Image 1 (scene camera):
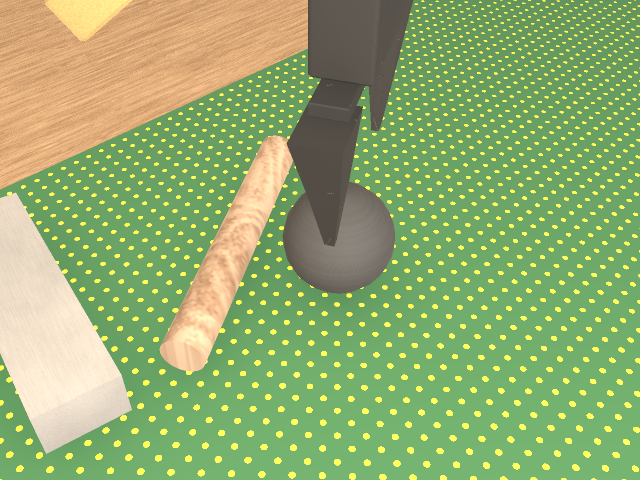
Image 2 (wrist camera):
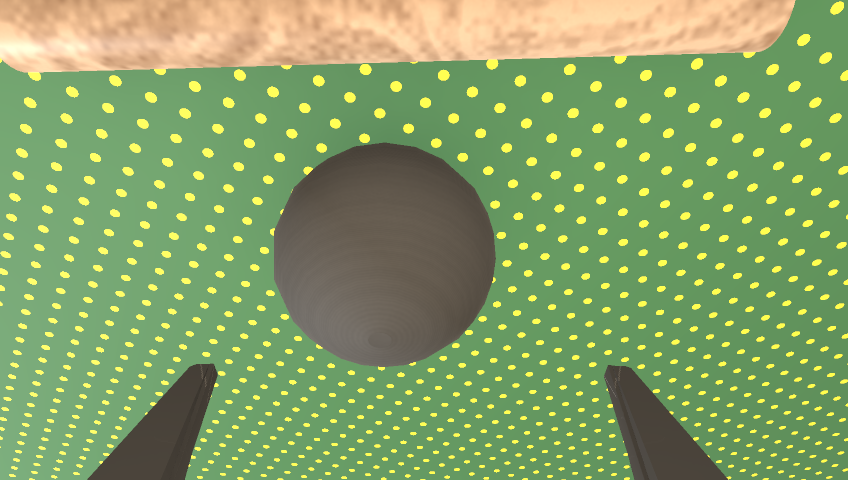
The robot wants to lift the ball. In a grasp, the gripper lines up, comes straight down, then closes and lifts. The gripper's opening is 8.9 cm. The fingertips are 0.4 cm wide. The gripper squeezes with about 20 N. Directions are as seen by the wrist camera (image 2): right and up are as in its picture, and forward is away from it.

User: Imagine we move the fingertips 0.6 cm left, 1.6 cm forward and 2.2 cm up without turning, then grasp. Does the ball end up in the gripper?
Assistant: Yes

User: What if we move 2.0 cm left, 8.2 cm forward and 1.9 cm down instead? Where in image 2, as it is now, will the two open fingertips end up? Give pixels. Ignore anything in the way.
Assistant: (245, 367) and (482, 368)

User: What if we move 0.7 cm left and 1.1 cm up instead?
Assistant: (186, 318) and (576, 320)

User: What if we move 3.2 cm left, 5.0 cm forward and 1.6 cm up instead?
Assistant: (173, 281) and (453, 283)
